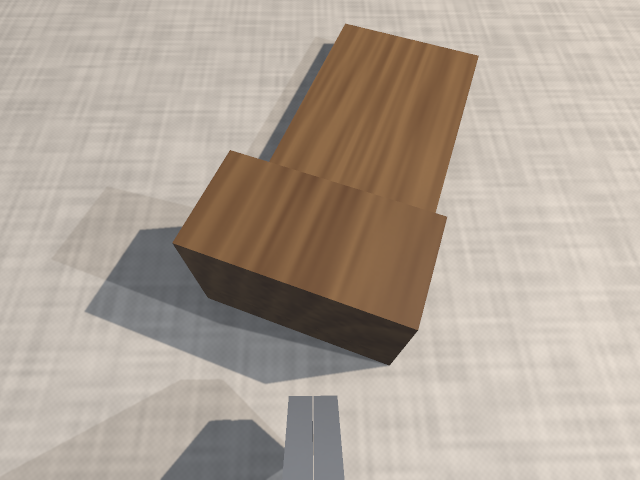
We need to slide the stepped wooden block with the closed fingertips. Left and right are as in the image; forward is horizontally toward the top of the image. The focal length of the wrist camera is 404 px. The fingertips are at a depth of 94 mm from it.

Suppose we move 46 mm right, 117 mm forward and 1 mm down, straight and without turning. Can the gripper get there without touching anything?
No
